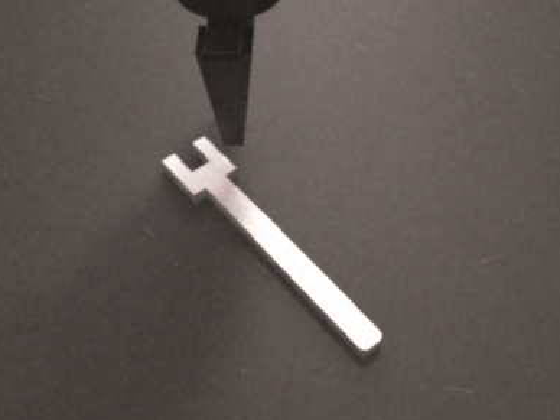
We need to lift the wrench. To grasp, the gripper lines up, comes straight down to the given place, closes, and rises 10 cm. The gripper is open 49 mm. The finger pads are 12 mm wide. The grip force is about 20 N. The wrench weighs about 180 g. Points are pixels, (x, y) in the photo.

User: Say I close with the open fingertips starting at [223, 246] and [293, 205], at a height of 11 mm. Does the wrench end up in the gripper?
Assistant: No
